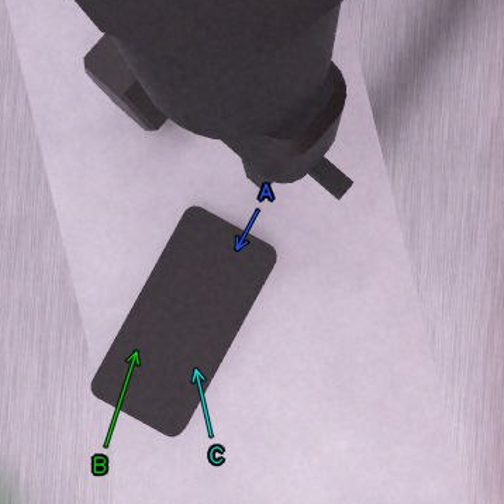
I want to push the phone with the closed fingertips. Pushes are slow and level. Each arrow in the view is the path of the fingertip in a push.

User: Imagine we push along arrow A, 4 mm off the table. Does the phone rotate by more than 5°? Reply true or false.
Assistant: false
